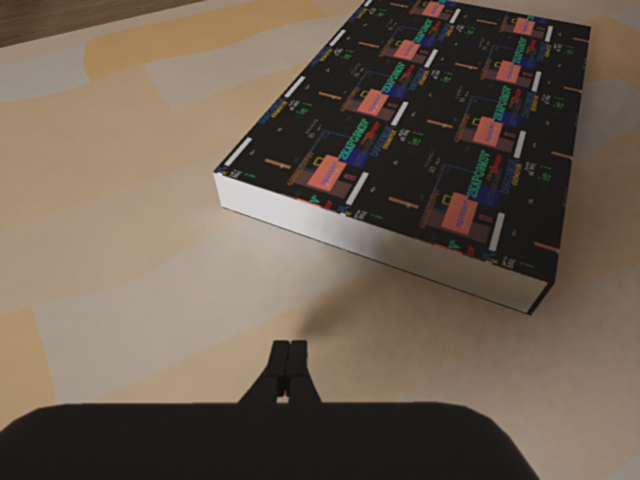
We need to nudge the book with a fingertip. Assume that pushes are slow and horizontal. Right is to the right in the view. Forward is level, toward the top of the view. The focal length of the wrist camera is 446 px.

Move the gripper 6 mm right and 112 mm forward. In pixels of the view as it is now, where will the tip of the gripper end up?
(312, 144)

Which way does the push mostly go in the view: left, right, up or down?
up

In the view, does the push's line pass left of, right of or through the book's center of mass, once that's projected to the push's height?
Left of it

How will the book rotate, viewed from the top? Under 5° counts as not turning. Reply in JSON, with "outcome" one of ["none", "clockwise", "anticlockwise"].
{"outcome": "clockwise"}

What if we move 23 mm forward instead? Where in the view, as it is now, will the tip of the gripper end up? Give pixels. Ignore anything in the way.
(292, 292)

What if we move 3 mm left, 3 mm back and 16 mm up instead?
(279, 336)

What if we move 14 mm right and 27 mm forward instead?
(329, 286)
